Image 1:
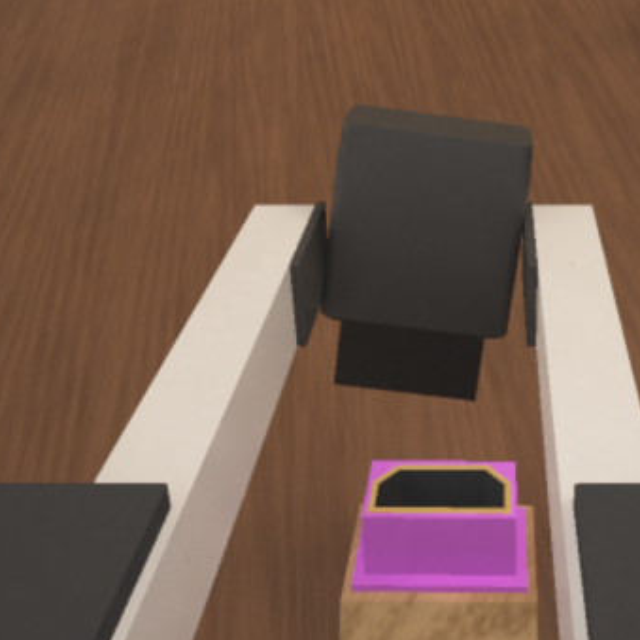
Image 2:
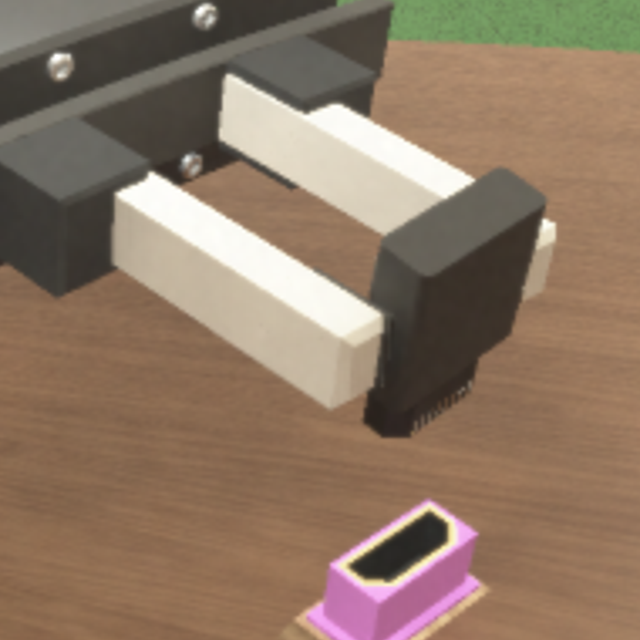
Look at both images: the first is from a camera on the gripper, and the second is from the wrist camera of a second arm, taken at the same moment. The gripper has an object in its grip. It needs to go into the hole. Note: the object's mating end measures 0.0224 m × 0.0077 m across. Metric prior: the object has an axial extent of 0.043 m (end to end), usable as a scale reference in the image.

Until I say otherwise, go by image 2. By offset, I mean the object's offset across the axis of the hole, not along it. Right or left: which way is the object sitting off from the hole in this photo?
left
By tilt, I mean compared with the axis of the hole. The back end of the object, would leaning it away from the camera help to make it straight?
Yes
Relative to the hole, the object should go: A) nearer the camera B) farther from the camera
A
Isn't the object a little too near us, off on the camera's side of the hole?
No
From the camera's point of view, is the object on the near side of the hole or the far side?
The far side.
